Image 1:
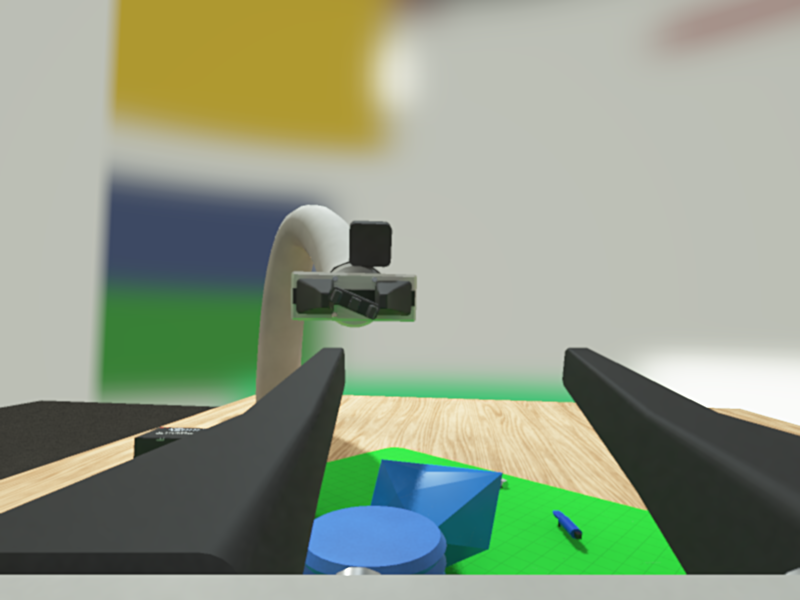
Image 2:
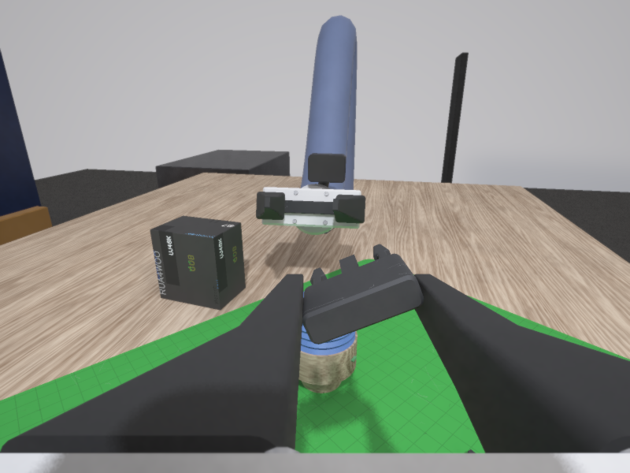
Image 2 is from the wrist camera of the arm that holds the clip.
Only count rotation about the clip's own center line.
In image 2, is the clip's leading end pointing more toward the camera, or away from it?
away
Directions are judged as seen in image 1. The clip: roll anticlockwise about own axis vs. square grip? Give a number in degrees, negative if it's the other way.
-23
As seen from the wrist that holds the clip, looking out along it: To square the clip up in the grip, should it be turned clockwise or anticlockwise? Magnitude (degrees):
23 degrees clockwise
